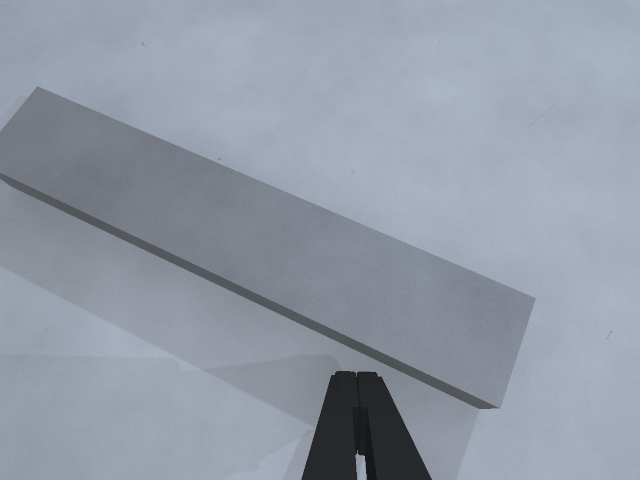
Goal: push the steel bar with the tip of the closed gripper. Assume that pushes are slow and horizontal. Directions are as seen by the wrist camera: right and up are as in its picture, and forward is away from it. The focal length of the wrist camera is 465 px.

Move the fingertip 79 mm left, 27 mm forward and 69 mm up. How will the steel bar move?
It slides along with almost no turn.

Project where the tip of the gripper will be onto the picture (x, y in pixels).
[173, 218]
